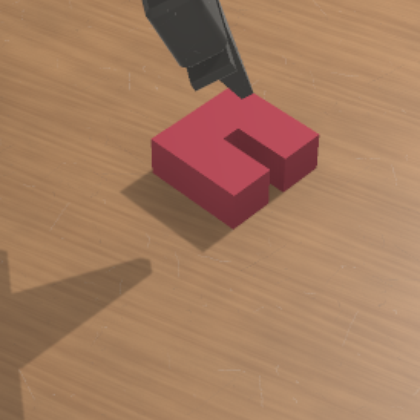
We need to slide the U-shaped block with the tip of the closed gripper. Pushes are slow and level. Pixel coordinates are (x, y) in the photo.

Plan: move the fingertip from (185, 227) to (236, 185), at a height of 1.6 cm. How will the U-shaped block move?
It slides, and turns counterclockwise by about 10° (seen from above).

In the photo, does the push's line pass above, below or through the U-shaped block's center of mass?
Below it
